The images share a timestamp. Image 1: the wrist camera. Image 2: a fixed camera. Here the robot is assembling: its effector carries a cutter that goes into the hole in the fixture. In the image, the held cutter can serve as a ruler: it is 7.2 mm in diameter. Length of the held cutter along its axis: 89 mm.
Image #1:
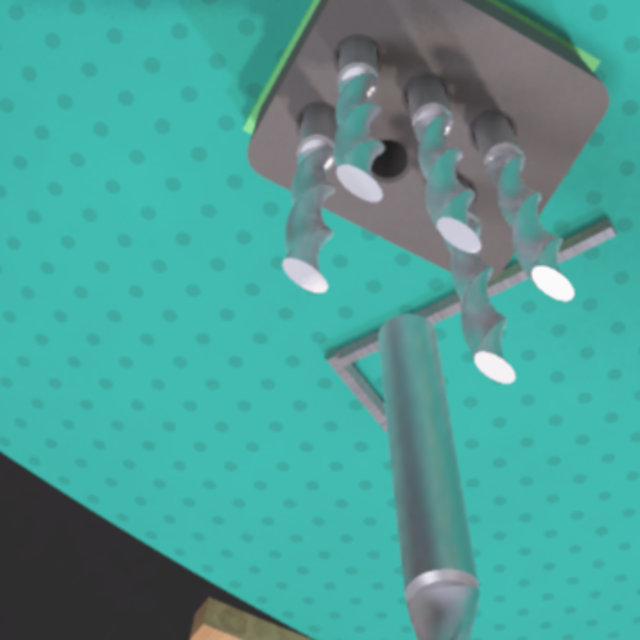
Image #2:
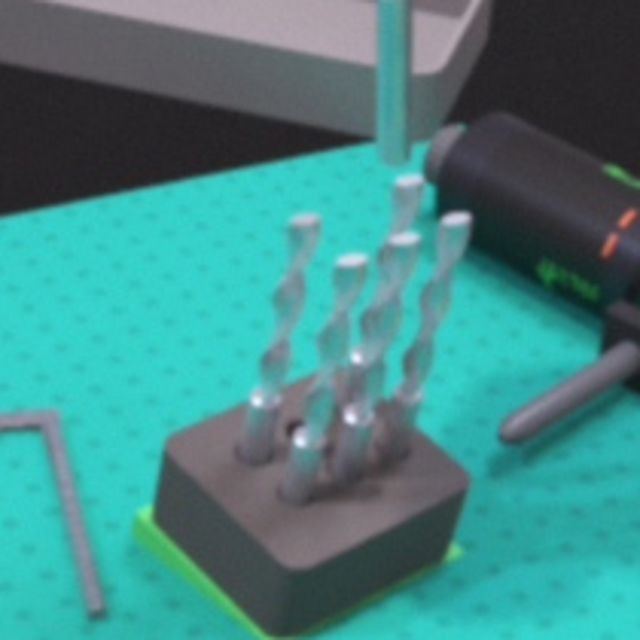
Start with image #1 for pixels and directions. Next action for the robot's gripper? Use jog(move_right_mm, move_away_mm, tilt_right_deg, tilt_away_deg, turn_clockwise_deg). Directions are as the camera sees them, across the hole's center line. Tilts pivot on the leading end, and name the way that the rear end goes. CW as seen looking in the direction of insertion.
jog(-0.4, 5.4, -1, -11, 0)
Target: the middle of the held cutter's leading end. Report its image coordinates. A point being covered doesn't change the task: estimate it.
x=406, y=332
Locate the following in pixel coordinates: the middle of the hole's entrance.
x=387, y=160
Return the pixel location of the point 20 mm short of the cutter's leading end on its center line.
x=422, y=449
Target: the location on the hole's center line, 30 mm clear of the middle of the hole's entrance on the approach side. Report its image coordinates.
x=393, y=219
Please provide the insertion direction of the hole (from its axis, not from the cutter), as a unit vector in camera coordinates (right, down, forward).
[-0.05, -0.36, 0.93]
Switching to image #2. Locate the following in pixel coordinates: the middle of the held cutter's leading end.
x=393, y=159
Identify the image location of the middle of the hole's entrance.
x=303, y=430
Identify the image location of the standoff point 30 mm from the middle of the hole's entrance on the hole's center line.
x=326, y=332
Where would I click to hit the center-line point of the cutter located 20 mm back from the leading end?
x=394, y=75
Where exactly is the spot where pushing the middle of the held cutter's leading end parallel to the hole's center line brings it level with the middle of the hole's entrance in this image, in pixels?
x=325, y=438
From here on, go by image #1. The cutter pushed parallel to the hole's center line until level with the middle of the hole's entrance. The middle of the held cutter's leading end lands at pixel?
x=387, y=134
